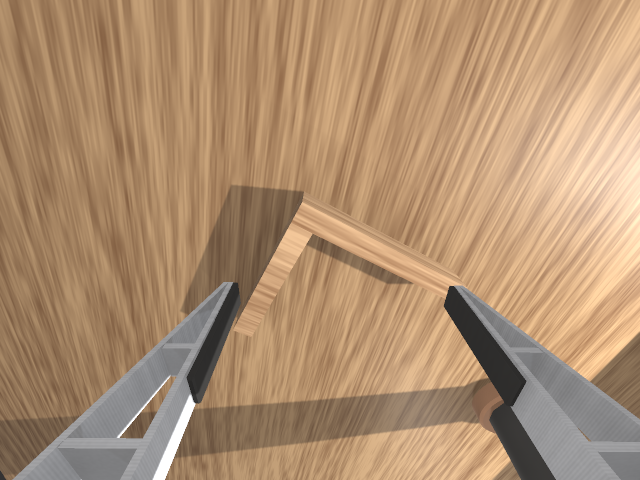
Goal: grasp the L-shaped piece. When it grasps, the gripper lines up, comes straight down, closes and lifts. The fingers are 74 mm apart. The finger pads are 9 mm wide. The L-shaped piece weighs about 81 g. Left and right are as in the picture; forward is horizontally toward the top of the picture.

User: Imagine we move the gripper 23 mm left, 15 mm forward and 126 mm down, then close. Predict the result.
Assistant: The fingers miss it, and close on air.
